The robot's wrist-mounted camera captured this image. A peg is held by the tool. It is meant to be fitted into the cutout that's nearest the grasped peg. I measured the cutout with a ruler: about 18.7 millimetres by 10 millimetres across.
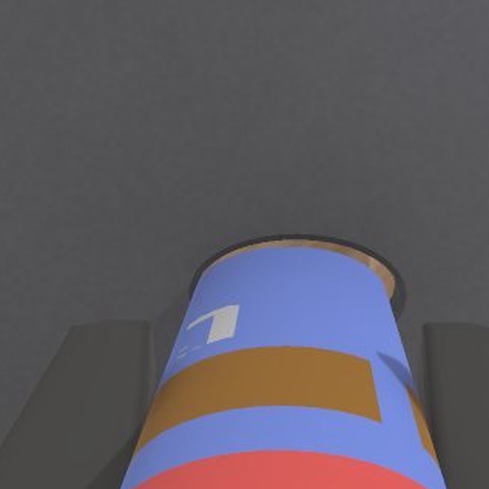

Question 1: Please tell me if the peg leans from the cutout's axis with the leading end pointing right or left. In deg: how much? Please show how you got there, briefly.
Leading end at (290, 292)
50 mm back along its center line: (284, 465)
If it were straight, that would be at (289, 465)
The difference has a component of 4.7 px left
At about 17.63 px/mm, that's 4.7 / 17.63 = 0.3 mm
Its tail end leans asin(0.3 / 50) = 0° that way
Final answer: 0°
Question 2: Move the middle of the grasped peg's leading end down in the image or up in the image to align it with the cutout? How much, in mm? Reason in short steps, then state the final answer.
Leading end at (290, 292), cutout at (297, 295)
Gap along the axis ≈ 0.2 mm
Pushed straight in, it lands at (290, 292)
Its miss has a component of 2.7 px up in the image
Scale that way ≈ 10.83 px/mm
Offset = 2.7 / 10.83 = 0.2 mm
Final answer: down, 0.2 mm
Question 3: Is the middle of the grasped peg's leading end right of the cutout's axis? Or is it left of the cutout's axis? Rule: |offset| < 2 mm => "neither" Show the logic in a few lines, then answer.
Leading end at (290, 292), cutout at (297, 295)
Gap along the axis ≈ 0.2 mm
Pushed straight in, it lands at (290, 292)
Its miss has a component of 6.7 px left
Scale that way ≈ 10.93 px/mm
Offset = 6.7 / 10.93 = 0.6 mm
Final answer: neither
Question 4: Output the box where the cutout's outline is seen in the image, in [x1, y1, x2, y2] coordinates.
[197, 241, 397, 348]
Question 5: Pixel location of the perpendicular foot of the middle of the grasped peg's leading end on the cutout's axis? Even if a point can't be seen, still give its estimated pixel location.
(297, 295)
